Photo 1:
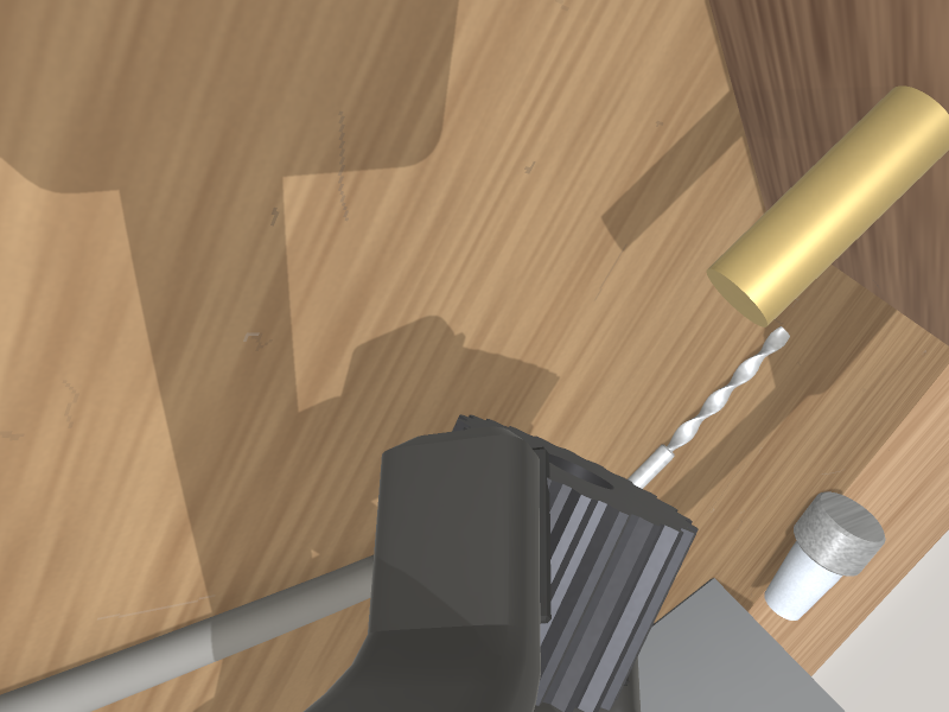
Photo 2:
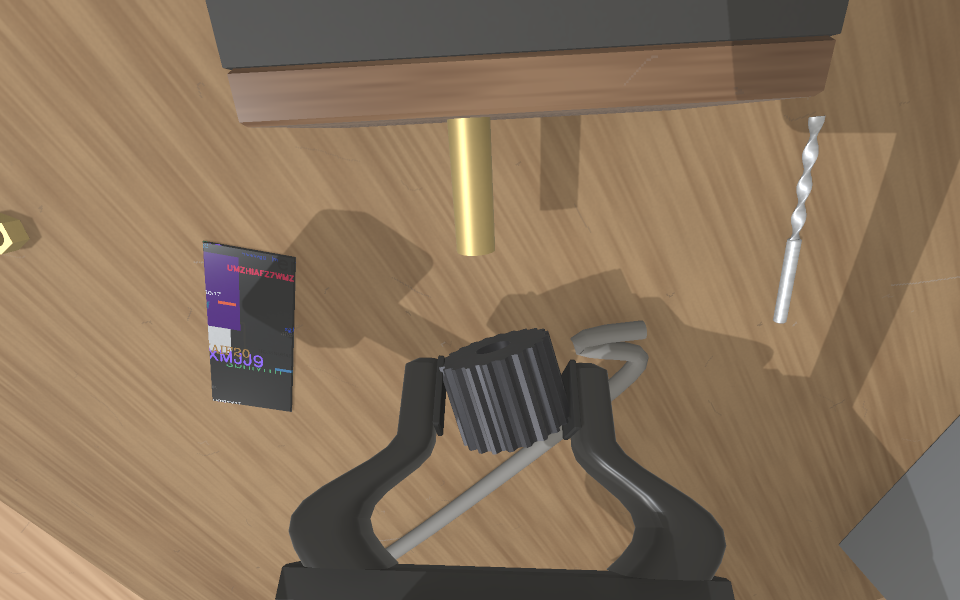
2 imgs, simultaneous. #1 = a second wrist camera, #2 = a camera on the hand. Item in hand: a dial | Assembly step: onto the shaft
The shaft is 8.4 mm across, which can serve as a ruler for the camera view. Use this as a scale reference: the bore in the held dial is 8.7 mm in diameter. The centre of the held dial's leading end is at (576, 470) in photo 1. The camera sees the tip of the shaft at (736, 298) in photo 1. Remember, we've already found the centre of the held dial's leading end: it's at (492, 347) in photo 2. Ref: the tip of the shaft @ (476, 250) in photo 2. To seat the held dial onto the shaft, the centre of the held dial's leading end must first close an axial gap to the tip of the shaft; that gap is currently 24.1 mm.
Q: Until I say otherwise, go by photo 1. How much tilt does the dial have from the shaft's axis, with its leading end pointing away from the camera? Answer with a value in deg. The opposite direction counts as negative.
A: -7
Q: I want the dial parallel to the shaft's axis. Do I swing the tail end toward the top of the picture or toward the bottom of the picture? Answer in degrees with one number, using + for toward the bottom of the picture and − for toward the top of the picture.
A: -20
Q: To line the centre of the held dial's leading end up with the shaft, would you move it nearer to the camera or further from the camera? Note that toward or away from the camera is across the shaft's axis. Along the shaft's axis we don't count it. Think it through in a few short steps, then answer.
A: Photo 1: leading end at (576, 470), shaft at (736, 298)
Photo 2: leading end at (492, 347), shaft at (476, 250)
Let g be the gap along the axis, d the offset away from photo 1's camera, and s the offset downward in photo 1
s ≈ 1.2 mm
In photo 1 it looks 24.1 mm out along the axis: 0.98 g + 0.22 d = 24.1
In photo 2 it looks 2.8 mm across the axis (right is positive): 0.91 d + 0.41 s = 2.8
Solving: g = 24.0 mm, d = 2.5 mm
Final answer: Nearer
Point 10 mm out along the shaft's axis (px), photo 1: (666, 366)
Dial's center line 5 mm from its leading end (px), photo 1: (556, 513)
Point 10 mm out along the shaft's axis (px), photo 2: (478, 293)
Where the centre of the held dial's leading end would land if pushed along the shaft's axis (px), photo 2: (488, 249)
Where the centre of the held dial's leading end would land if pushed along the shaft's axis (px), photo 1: (741, 310)
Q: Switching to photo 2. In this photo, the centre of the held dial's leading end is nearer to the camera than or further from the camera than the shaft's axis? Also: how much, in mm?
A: 0.1 mm nearer
